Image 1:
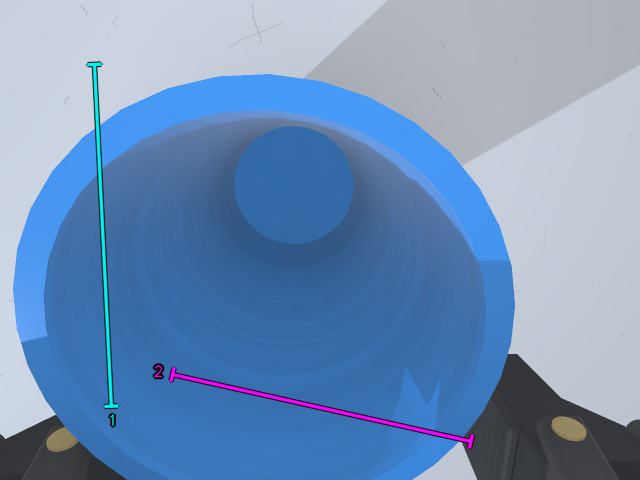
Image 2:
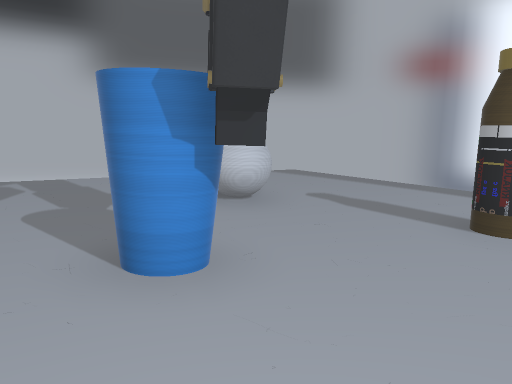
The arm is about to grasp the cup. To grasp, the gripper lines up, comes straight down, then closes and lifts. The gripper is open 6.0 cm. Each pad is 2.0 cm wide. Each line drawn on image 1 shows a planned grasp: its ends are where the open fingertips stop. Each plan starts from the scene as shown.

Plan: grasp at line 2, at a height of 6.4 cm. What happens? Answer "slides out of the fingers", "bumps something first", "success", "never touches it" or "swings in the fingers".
bumps something first

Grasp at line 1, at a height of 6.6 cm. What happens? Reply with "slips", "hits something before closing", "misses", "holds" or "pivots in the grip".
slips
